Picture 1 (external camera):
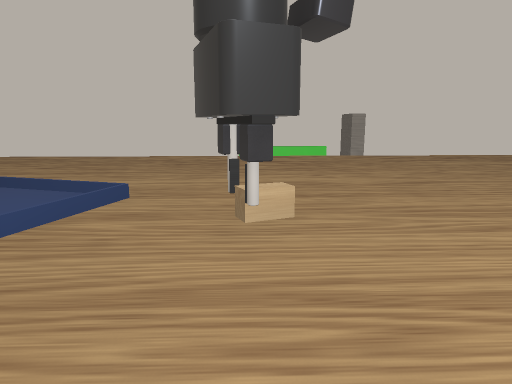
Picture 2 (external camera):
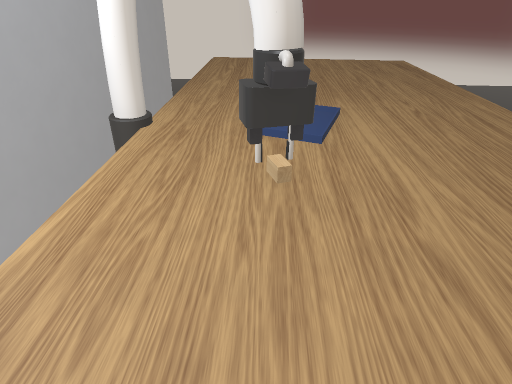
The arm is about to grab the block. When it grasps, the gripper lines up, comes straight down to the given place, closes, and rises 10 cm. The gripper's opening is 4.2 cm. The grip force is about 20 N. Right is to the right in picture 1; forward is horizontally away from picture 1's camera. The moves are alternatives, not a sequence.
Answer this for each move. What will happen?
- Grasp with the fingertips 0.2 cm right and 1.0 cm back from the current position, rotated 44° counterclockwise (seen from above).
A finger catches its edge, and pushes it aside.
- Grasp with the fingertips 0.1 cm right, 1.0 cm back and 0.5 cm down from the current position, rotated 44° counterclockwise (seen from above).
It slips out as the fingers close.
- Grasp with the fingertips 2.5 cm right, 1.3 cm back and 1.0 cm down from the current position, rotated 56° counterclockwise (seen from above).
A finger hits the block on the way in.
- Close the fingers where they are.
It's held firmly, and lifts cleanly.
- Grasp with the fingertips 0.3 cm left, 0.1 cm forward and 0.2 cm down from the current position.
It's held firmly, and lifts cleanly.
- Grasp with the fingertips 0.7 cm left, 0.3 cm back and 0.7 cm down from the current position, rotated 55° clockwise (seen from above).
A finger hits the block on the way in.
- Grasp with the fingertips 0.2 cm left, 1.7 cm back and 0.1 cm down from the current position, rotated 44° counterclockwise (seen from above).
The fingers miss it, and close on air.
